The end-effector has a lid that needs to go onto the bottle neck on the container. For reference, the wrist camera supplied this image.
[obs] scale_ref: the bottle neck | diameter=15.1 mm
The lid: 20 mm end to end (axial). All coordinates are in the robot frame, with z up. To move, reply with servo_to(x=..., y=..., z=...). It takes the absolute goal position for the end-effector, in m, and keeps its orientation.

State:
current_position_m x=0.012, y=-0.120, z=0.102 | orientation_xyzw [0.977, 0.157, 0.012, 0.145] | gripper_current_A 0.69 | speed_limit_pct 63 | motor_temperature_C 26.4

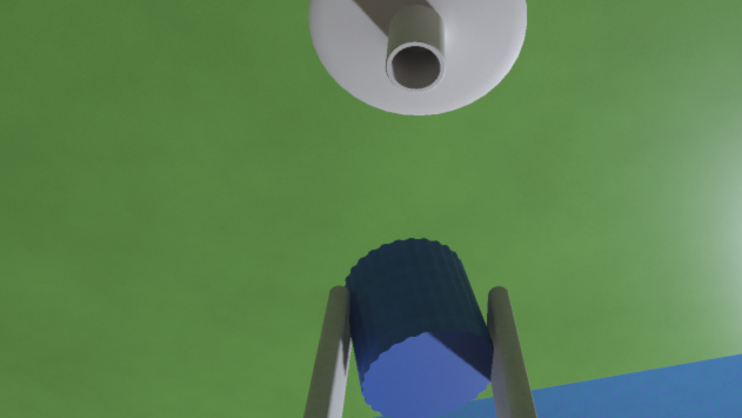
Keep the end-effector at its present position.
servo_to(x=0.012, y=-0.120, z=0.102)

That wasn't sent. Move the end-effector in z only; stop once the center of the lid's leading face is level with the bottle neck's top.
servo_to(x=0.012, y=-0.120, z=0.036)
